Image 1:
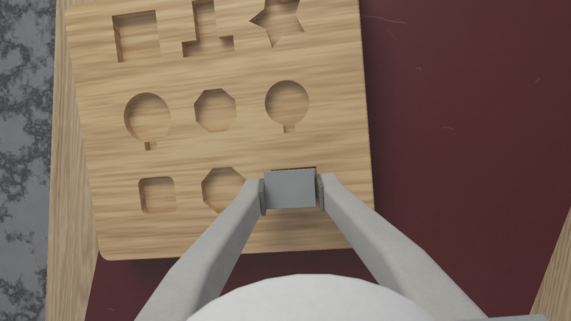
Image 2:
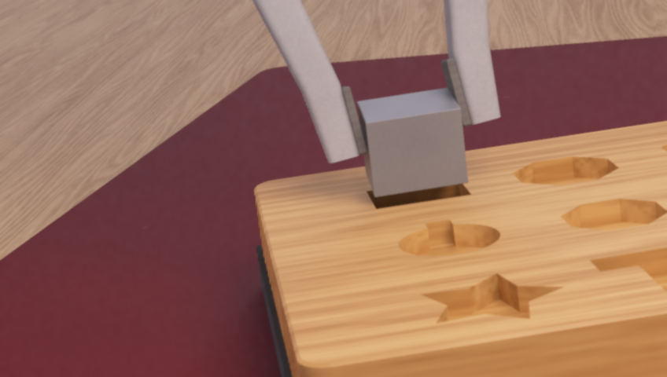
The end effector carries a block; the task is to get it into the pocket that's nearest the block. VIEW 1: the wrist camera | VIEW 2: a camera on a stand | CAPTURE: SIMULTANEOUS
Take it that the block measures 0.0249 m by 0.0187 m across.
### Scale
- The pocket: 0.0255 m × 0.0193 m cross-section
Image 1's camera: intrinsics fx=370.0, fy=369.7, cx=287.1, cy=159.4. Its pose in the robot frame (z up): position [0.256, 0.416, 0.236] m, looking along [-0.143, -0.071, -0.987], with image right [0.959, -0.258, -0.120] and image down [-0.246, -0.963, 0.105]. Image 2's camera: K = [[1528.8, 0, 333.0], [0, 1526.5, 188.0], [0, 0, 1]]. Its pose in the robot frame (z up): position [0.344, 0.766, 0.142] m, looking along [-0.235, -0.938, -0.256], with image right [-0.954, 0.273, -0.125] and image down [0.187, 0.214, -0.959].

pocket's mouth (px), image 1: (294, 185)
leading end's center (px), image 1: (294, 186)
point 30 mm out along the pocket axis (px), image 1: (288, 196)
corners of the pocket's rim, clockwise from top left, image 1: (270, 169), (316, 166), (319, 200), (273, 203)
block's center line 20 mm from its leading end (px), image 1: (289, 189)
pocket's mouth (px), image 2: (417, 192)
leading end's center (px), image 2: (416, 178)
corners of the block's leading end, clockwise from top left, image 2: (365, 173), (455, 159), (468, 183), (374, 197)
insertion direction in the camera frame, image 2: [0.13, 0.96, 0.26]
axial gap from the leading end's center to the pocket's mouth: 4.1 mm
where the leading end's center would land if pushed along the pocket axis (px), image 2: (417, 192)
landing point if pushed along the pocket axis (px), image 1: (294, 185)
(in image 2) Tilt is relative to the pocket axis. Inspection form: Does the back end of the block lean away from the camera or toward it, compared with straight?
The back end leans 6° toward the camera.
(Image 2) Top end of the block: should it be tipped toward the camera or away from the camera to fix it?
away
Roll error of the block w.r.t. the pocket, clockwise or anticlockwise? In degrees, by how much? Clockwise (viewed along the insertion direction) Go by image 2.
clockwise, 1°
